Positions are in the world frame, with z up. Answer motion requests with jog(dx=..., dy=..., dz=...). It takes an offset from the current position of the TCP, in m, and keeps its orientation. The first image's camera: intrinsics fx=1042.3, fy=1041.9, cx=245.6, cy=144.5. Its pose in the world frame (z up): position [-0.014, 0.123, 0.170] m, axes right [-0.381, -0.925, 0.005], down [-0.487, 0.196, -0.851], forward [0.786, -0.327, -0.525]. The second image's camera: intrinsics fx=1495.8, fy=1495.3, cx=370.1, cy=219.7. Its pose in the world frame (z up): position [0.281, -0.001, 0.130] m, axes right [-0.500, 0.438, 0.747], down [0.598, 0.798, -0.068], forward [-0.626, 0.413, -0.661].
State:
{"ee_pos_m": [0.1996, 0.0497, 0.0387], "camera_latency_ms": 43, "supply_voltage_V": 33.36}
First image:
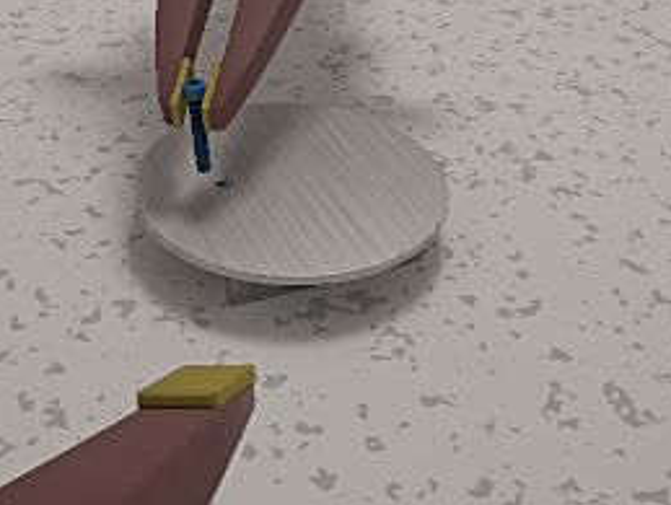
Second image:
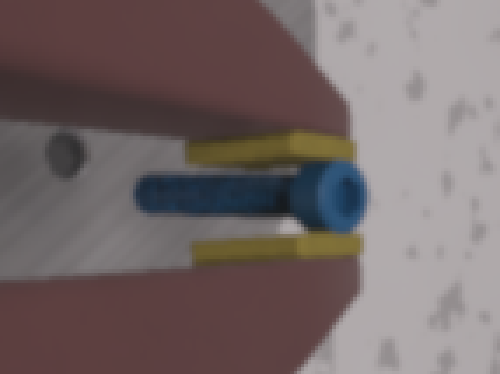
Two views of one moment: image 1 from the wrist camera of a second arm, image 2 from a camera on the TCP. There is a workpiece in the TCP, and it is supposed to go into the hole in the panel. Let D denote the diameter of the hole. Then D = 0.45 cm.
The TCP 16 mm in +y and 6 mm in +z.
jog(dx=0.0000, dy=0.0160, dz=0.0060)
